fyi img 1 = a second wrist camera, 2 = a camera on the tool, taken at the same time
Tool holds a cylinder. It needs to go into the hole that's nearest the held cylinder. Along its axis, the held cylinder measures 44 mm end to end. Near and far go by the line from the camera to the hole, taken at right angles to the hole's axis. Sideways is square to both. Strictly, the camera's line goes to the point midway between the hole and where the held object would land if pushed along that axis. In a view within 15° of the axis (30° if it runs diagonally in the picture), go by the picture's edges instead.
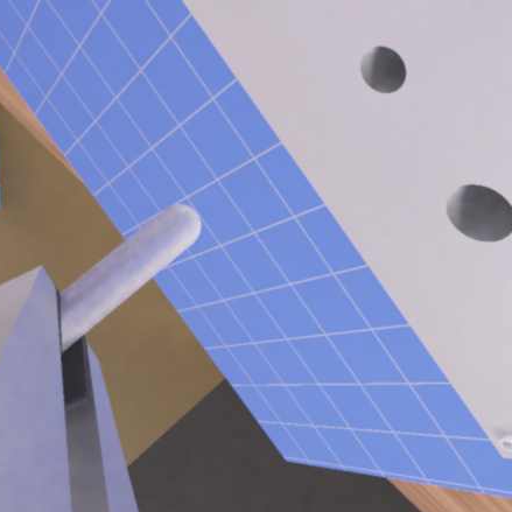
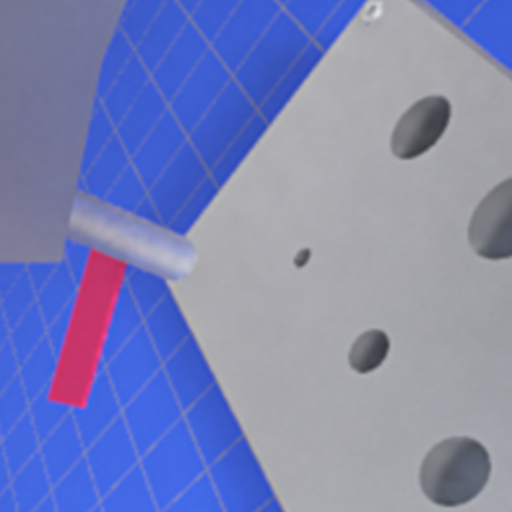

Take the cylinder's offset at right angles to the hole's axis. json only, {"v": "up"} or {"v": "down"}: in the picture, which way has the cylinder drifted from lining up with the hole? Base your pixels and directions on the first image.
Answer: {"v": "up"}

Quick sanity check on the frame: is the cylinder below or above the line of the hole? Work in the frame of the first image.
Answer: Above

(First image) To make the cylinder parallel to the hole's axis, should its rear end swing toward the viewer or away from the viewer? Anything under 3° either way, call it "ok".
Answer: ok

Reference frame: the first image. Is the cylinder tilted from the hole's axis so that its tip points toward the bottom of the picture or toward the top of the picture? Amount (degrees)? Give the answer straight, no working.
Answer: 0°

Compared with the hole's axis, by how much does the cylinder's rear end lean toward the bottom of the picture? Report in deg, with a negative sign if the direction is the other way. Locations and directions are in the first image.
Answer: 0

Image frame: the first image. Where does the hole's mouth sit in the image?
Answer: (382, 70)

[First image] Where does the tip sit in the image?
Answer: (193, 214)

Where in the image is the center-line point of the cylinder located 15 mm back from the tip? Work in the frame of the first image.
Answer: (116, 277)

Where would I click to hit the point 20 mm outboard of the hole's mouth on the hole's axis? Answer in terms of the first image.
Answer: (298, 139)

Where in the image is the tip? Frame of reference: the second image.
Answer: (190, 264)

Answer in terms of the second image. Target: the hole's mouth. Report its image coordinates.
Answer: (368, 351)

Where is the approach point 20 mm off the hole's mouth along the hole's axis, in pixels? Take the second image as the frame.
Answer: (291, 314)

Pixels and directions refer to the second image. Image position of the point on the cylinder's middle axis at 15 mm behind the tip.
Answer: (109, 230)

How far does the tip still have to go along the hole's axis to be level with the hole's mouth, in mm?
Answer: 41.3 mm

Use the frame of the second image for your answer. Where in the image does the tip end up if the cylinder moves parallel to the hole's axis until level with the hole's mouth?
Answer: (365, 347)

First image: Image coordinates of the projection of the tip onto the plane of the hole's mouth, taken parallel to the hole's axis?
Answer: (378, 64)
